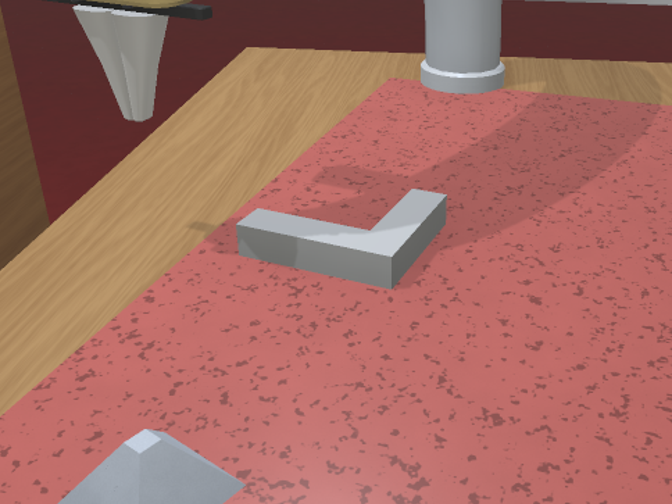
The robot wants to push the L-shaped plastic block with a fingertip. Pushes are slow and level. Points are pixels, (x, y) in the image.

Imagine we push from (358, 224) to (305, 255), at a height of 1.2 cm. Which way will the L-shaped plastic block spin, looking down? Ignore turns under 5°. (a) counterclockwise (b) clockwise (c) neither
a
